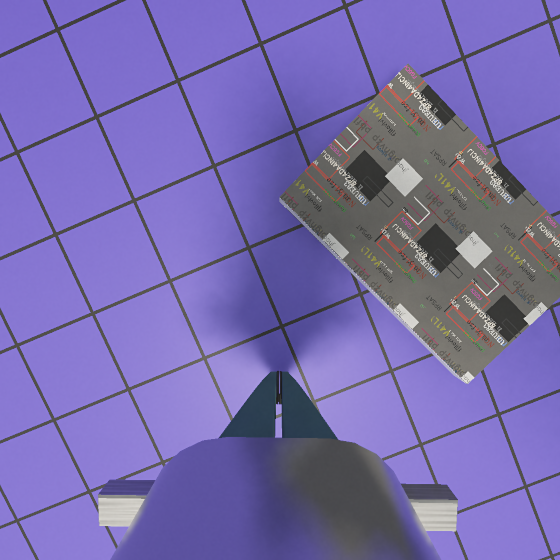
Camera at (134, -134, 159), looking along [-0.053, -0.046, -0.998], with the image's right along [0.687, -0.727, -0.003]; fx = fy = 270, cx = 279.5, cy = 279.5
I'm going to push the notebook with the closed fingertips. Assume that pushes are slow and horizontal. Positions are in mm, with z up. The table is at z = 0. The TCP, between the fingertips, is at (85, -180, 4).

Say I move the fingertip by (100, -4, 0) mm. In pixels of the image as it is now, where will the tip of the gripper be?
(405, 255)

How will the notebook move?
It slides along with almost no turn.
